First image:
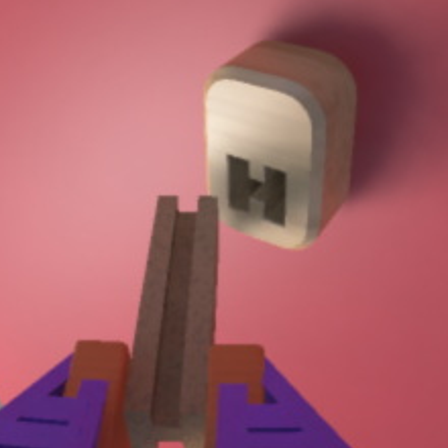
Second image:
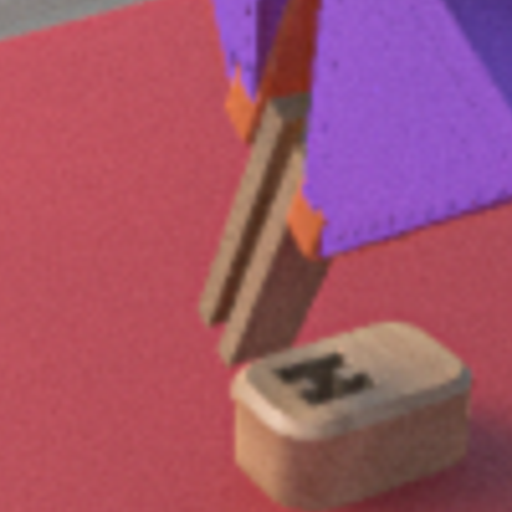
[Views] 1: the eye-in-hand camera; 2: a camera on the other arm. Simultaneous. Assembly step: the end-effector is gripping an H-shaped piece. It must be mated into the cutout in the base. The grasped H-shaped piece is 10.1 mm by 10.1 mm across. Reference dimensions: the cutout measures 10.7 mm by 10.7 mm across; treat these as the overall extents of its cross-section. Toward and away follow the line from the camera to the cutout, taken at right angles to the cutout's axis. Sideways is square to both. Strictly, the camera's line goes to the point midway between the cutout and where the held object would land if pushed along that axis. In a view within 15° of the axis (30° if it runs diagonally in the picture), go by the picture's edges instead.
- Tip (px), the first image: (189, 219)
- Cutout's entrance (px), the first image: (255, 191)
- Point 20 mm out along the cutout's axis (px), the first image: (186, 260)
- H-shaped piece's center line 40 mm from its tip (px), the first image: (170, 411)
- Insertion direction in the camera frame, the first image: [0.51, -0.43, 0.74]
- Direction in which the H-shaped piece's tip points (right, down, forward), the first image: [0.00, -0.51, 0.86]
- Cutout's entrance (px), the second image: (325, 378)
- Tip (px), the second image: (244, 329)
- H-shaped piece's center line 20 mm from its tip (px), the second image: (278, 246)
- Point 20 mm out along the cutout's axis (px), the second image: (326, 248)
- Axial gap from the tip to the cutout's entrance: 4.7 mm
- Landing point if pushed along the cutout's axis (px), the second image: (245, 358)
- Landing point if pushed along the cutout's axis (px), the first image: (204, 205)

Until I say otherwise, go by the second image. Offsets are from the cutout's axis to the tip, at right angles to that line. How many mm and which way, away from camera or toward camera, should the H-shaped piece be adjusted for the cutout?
5.7 mm toward the camera.

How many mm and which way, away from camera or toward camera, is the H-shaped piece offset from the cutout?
5.7 mm away from the camera.

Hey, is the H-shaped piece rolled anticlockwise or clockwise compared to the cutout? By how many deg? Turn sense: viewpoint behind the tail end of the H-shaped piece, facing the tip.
Clockwise, 0.6°

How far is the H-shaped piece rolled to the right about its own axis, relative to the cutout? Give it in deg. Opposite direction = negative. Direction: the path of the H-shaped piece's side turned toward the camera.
-0.6

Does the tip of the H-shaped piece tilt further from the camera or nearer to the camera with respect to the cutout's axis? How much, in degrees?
Further, 27.6°

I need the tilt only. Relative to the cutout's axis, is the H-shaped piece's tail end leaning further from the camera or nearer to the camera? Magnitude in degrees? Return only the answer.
Nearer, 27.6°

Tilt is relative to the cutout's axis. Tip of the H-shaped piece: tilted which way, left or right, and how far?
14.2° to the left

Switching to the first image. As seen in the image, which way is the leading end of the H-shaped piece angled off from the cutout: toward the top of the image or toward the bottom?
top

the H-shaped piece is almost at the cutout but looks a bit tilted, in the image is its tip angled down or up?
its tip is angled up.
